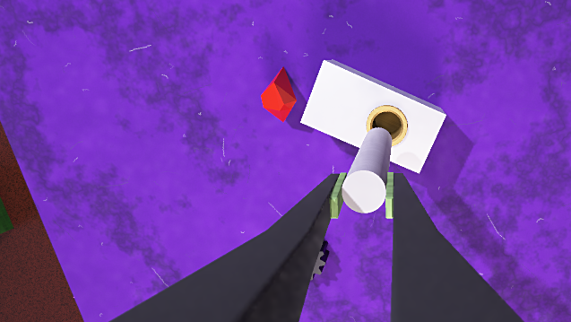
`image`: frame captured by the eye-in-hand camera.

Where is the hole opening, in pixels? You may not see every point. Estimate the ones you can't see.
[386, 126]

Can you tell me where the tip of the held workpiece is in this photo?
[378, 141]

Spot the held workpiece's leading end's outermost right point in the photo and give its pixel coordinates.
[392, 141]

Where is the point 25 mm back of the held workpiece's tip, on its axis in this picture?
[375, 151]

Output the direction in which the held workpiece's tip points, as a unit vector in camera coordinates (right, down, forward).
[0.02, -0.29, 0.96]

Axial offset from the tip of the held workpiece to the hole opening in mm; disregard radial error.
Hard to tell when looking along the axis: probably 15 to 41 mm. A side view would settle it.

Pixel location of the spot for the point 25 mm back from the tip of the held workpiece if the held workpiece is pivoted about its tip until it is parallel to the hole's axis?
[375, 151]

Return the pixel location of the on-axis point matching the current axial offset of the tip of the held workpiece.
[385, 133]

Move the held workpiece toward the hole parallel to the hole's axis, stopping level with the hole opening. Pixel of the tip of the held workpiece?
[380, 133]

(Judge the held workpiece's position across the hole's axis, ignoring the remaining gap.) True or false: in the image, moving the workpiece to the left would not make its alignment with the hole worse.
False

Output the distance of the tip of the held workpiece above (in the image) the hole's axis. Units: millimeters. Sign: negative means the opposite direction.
-3.7

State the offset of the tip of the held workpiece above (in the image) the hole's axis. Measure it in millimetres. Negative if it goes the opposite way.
-3.7
